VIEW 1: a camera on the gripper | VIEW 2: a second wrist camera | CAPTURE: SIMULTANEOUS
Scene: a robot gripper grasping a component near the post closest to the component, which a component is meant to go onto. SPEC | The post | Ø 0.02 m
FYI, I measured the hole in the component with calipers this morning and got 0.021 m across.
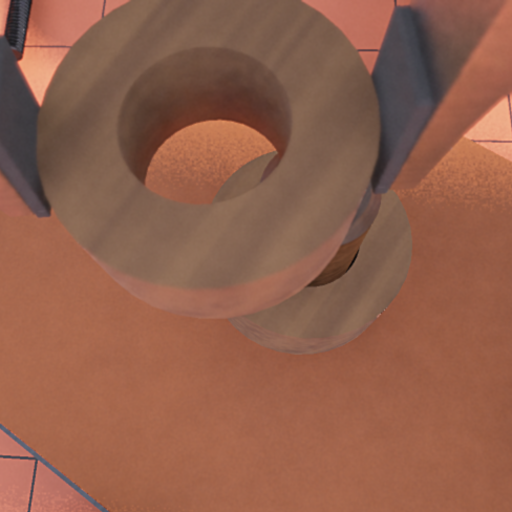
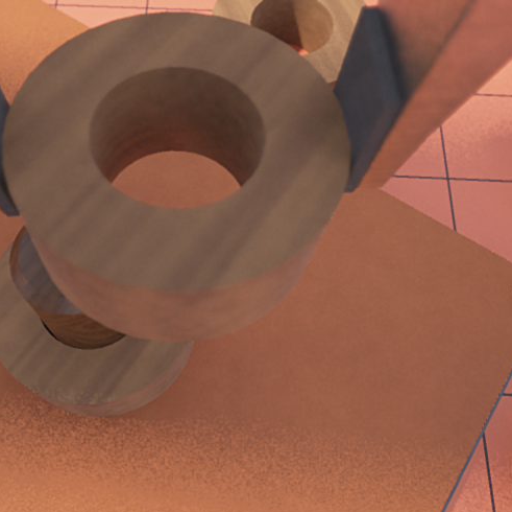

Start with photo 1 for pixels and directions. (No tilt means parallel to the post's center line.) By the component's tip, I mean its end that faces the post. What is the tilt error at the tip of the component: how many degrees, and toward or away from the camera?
3° away from the camera

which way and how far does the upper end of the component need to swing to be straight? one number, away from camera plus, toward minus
+3°

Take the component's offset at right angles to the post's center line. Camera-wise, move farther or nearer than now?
Farther

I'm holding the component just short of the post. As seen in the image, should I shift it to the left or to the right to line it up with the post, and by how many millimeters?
To the right, 16.4 mm

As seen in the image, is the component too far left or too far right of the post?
Too far left

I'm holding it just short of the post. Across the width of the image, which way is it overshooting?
To the left.
